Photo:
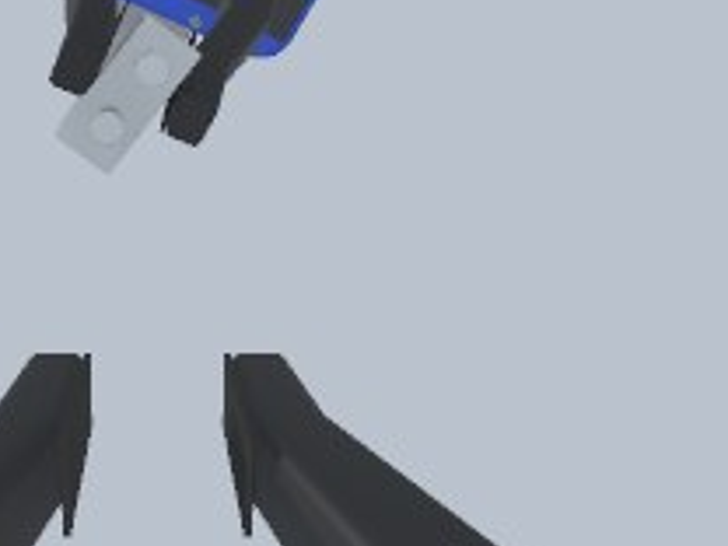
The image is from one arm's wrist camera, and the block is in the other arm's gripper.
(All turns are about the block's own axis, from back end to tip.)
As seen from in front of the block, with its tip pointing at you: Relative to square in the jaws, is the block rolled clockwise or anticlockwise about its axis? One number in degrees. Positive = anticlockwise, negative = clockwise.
-13
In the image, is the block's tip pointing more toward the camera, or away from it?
toward
